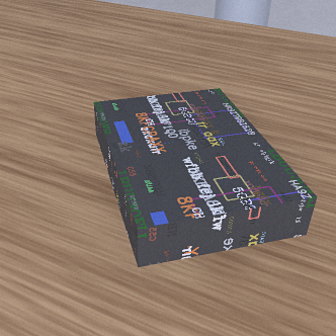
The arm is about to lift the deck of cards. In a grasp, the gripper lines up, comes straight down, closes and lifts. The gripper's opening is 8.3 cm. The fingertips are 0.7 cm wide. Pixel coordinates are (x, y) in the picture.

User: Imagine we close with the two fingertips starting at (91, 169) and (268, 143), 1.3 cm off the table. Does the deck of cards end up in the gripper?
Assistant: Yes
